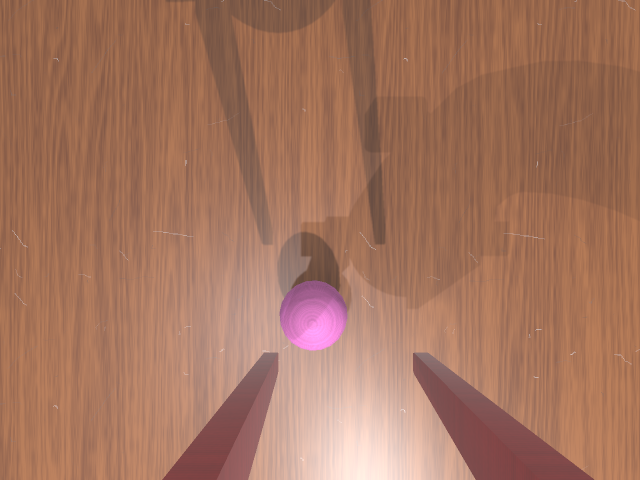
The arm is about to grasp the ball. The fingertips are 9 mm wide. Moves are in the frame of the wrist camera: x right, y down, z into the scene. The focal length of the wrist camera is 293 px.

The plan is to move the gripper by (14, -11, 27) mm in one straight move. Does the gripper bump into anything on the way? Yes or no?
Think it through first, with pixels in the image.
Path of the gripper's tip: (345, 361) to (367, 320)
Height above the table: 52 mm to 25 mm
After 20 mm, a finger hits the ball at (300, 326).
Answer: Yes

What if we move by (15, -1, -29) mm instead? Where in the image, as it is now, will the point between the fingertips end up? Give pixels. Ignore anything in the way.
(397, 393)

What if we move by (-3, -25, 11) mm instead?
(337, 299)

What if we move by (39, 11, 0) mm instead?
(434, 387)

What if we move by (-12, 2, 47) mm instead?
(318, 331)

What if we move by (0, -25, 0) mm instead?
(345, 304)

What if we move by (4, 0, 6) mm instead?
(353, 356)
